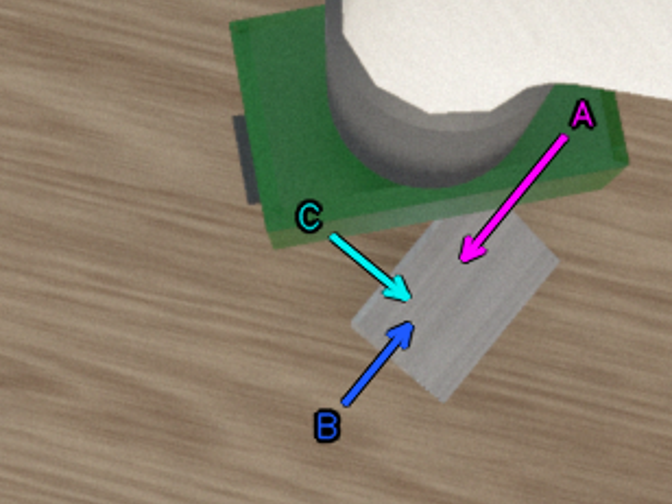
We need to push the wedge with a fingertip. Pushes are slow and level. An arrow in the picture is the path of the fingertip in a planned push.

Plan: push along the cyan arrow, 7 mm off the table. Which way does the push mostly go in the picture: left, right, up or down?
right

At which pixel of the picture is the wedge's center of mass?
[444, 280]

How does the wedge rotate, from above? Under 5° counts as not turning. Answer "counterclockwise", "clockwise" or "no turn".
counterclockwise
